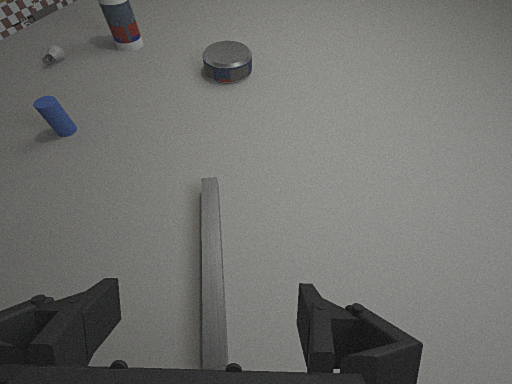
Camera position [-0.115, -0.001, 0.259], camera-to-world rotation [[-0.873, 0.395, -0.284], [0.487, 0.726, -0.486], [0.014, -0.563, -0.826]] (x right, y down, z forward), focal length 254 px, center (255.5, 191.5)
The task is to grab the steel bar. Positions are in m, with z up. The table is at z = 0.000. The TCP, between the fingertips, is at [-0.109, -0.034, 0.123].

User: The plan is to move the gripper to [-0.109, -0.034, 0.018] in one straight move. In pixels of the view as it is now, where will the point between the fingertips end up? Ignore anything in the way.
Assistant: [226, 327]

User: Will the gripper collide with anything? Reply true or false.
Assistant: false

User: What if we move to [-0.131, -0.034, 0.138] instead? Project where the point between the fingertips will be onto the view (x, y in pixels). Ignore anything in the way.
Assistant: [246, 271]

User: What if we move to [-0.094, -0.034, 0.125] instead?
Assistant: [179, 316]
